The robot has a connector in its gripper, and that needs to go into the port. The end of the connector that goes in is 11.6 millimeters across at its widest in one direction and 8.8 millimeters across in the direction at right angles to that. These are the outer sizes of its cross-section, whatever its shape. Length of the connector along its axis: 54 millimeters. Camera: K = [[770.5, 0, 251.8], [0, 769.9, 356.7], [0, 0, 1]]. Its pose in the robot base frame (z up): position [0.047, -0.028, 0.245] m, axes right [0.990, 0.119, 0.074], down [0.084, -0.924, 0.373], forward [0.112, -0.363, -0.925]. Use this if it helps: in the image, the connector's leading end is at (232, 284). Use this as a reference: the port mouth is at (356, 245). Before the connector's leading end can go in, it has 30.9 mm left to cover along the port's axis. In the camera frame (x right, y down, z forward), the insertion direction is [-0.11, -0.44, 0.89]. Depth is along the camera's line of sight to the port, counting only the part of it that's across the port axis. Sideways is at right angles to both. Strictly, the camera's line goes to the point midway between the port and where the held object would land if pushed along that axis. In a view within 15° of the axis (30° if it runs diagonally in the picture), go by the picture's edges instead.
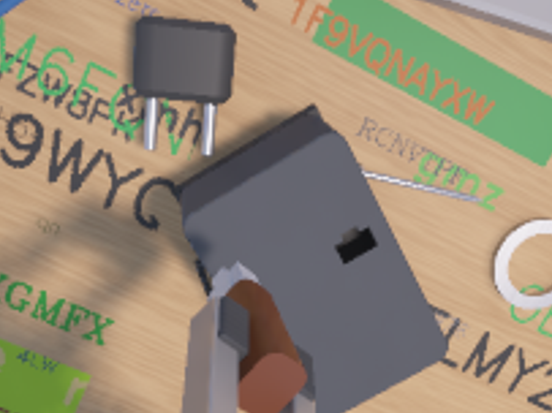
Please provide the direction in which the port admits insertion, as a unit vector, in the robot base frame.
[-0.05, 0.07, -1.00]
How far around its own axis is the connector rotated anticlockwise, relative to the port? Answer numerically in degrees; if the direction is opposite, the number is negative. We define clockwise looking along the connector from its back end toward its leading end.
20
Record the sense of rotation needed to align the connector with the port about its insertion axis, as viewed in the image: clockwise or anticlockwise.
clockwise
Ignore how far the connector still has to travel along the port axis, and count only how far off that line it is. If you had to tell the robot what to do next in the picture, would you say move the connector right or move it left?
I'd say move it right.
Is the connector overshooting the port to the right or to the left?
left
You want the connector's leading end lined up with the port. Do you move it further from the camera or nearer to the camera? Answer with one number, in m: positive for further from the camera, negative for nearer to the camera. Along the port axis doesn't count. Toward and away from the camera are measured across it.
0.019
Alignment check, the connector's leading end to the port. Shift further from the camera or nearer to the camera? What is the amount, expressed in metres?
0.019 m further
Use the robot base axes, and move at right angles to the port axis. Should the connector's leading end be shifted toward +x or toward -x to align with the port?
+x
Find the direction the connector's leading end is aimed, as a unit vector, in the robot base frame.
[-0.11, 0.11, -0.99]
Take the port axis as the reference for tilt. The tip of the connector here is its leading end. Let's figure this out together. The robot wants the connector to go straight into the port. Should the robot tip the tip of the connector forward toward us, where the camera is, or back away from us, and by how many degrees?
Back away from us, 4 degrees.
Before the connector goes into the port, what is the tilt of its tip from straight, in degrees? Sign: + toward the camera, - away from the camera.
+4°
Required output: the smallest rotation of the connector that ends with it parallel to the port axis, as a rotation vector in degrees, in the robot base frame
[-3, -3, 0]
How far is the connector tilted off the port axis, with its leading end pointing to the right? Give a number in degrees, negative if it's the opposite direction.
-1
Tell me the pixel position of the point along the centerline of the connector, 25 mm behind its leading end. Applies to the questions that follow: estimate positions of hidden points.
(247, 325)
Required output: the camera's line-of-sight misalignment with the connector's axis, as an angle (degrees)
25
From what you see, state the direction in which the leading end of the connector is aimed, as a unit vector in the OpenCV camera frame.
[-0.17, -0.48, 0.86]
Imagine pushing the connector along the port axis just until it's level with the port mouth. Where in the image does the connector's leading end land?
(223, 248)
